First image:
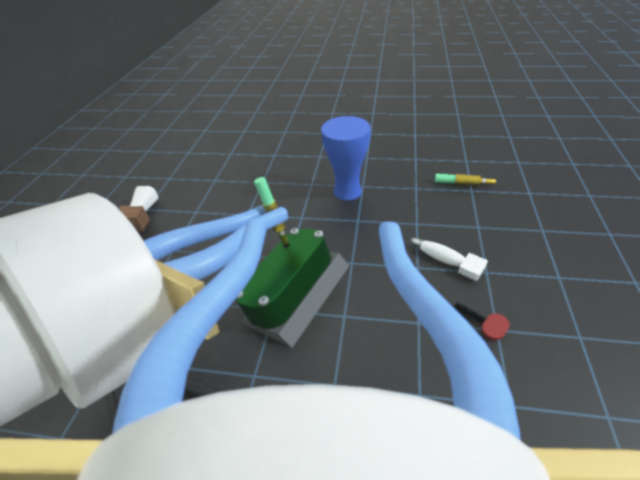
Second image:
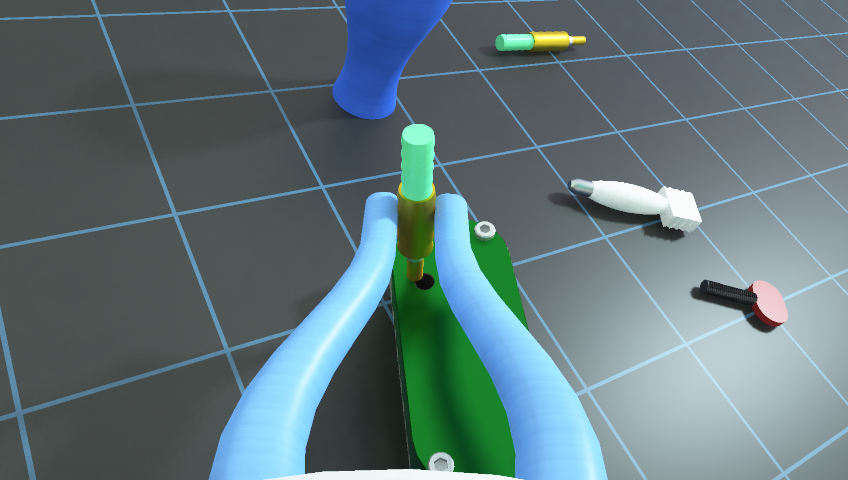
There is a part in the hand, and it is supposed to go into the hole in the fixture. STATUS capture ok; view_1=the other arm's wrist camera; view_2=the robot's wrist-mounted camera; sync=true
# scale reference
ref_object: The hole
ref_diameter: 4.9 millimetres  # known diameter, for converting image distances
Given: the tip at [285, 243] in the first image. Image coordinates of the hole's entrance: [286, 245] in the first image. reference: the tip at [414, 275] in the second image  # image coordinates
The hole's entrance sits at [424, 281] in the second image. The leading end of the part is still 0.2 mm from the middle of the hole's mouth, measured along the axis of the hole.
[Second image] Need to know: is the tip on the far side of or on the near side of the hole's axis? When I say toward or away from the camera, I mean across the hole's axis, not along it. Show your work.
The second image: tip at [414, 275], hole at [424, 281]
The first image: tip at [285, 243], hole at [286, 245]
Let g be the gap along the axis, d the offset away from the second image's camera, and s the offset to the right in the second image
s ≈ -2.6 mm
In the second image it looks 1.5 mm out along the axis: 0.55 g + 0.84 d + 0.01 s = 1.5
In the first image it looks 1.9 mm out along the axis: 0.84 g + 0.28 d - 0.46 s = 1.9
Solving: g = 0.3 mm, d = 1.6 mm
Final answer: far side
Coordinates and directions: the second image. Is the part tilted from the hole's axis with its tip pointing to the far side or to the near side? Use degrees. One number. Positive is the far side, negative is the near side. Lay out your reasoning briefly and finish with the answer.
If it were straight, the part would be seen about 34° from end-on
It's seen about 36° from end-on
Its back end leans 36 - 34 = 2° to the far side, so its tip points to the near side
Final answer: -2
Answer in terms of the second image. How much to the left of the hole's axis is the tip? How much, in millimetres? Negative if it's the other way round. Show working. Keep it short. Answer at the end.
Tip at [414, 275], hole at [424, 281]
Gap along the axis ≈ 0.2 mm
Pushed straight in, it lands at [414, 275]
Its miss has a component of 10.1 px left
Scale that way ≈ 3.87 px/mm
Offset = 10.1 / 3.87 = 2.6 mm
Final answer: +2.6
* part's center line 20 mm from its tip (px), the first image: [275, 218]
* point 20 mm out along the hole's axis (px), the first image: [275, 221]
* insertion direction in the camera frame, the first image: [0.29, 0.76, 0.58]
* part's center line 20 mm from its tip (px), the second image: [415, 224]
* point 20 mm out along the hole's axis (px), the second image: [426, 234]
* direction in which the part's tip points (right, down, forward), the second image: [-0.03, 0.63, 0.77]
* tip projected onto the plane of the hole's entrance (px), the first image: [285, 243]
